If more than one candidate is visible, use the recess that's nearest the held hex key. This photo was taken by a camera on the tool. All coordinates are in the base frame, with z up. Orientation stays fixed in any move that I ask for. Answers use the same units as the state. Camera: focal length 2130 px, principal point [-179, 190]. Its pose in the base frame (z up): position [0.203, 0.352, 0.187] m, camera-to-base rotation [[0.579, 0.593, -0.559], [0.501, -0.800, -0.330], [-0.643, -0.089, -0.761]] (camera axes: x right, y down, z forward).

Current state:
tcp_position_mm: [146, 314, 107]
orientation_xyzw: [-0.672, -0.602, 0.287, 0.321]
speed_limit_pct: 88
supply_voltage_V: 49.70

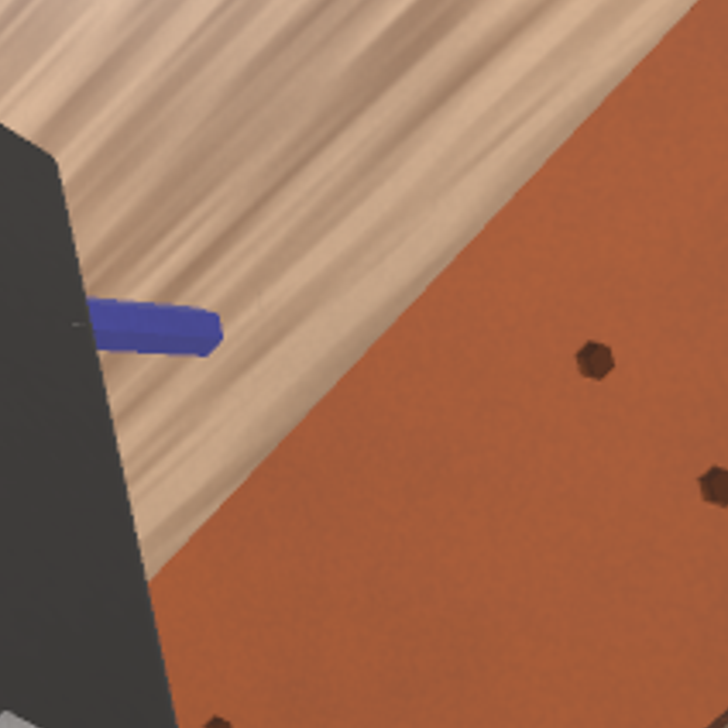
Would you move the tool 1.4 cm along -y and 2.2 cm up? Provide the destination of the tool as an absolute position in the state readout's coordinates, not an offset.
[146, 300, 129]

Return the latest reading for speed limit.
88%

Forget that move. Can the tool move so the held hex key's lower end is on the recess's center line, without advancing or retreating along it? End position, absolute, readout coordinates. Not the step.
[146, 314, 107]
